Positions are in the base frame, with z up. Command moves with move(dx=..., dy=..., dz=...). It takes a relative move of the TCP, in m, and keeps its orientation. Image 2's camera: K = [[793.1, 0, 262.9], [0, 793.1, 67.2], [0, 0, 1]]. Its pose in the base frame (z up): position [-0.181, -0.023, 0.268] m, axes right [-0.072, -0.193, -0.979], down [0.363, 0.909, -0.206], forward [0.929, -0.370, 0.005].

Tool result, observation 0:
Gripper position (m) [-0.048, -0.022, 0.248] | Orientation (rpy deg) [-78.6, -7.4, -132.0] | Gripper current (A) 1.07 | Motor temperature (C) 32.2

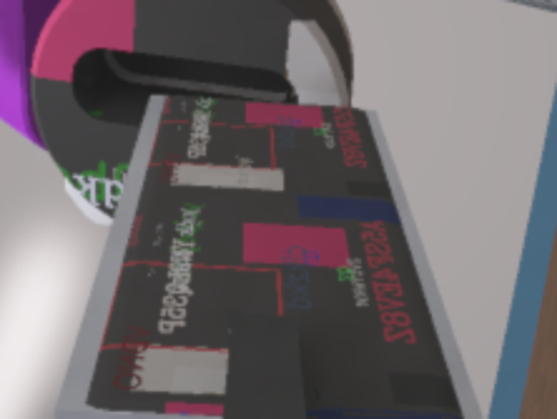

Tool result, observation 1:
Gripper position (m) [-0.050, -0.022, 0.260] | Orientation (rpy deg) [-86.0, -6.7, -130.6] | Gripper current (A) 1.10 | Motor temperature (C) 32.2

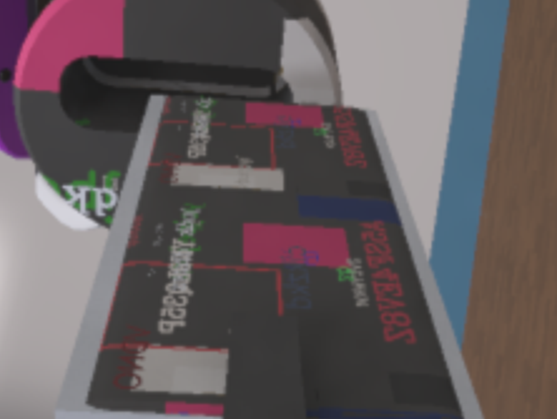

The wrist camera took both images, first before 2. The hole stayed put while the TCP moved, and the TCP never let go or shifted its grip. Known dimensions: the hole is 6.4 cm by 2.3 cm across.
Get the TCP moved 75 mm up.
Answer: move(dx=0.000, dy=0.000, dz=0.075)
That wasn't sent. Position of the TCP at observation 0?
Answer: [-0.048, -0.022, 0.248]
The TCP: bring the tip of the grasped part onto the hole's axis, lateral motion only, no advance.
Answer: move(dx=0.000, dy=0.002, dz=0.024)
